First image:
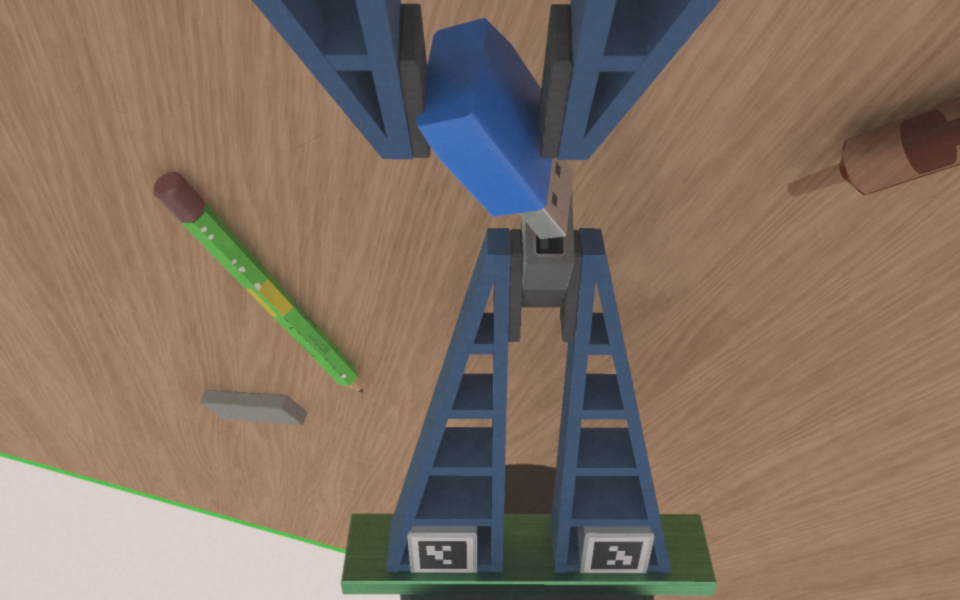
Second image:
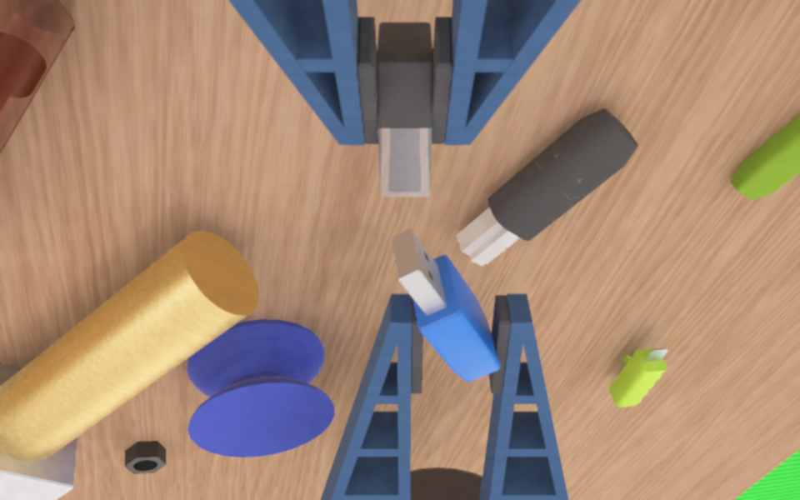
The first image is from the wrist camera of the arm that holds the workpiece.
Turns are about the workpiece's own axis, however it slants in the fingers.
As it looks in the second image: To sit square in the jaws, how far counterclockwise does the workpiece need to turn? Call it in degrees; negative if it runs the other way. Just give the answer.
-8
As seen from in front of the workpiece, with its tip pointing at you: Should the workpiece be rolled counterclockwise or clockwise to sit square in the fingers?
Clockwise
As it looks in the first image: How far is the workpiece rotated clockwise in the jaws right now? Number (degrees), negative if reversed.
8
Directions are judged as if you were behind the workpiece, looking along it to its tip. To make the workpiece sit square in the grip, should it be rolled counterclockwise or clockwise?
Counterclockwise
